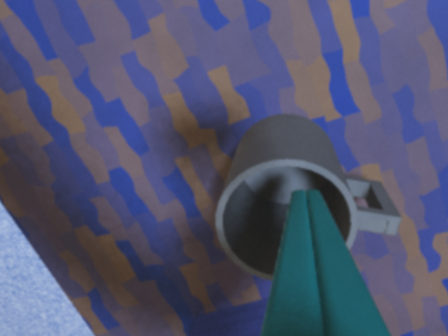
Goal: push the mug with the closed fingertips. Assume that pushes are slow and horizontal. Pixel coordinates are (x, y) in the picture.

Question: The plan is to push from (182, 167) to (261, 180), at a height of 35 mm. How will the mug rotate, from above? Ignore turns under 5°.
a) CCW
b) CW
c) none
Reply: c
